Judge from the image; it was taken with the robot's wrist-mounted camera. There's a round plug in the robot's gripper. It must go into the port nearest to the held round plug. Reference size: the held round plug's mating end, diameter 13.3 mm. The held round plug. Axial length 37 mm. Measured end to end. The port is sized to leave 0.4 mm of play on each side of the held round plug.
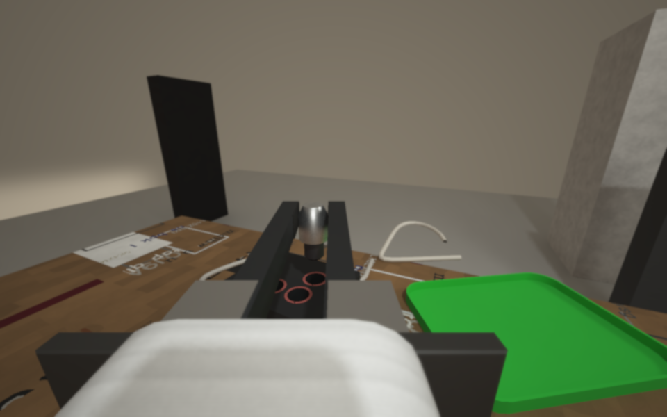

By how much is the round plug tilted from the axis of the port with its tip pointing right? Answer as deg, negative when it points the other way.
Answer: 0
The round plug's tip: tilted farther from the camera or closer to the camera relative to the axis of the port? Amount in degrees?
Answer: 0°
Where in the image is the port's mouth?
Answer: (315, 278)
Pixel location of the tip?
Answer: (314, 257)
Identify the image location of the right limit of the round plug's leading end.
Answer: (321, 257)
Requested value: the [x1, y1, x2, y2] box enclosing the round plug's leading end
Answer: [307, 254, 321, 260]
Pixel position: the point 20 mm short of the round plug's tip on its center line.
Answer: (313, 229)
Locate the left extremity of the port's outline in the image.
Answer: (305, 279)
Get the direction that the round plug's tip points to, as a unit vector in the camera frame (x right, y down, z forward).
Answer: [0.00, 0.95, 0.31]
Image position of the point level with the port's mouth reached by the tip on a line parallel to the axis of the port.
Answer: (314, 278)
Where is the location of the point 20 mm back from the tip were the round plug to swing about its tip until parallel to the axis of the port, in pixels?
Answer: (313, 229)
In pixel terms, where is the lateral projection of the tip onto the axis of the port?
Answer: (314, 257)
